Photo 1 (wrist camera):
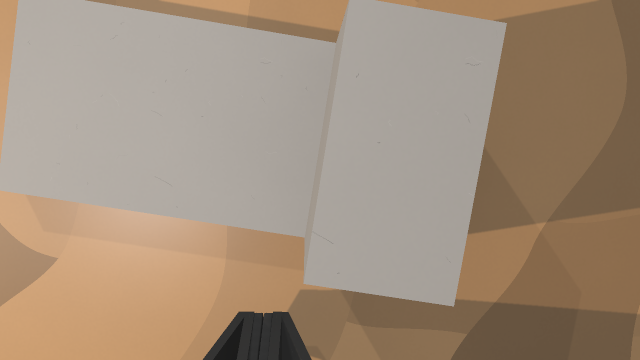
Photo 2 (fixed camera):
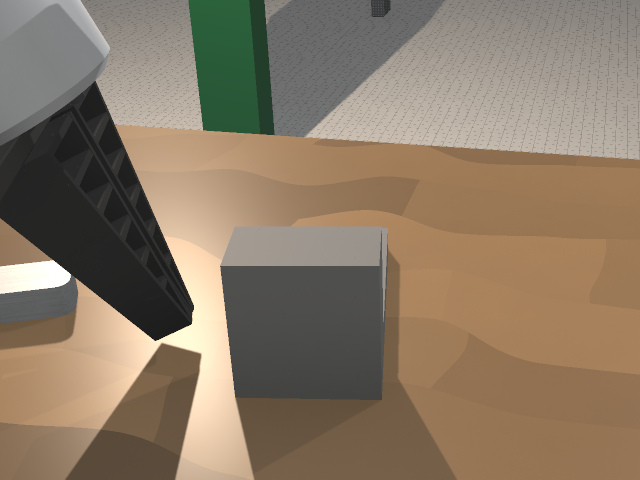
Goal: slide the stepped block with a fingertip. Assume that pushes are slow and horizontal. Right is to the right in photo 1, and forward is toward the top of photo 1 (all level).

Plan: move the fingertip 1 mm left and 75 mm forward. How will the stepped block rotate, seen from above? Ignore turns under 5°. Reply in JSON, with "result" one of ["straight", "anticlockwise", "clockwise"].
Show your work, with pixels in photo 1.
The push goes from (264, 333) to (257, 32).
In photo 1, it goes mostly up.
The center of mass is at (295, 137).
The push's line passes left of the center of mass.
Pushing up, left of the center of mass, turns it clockwise.
Answer: {"result": "clockwise"}
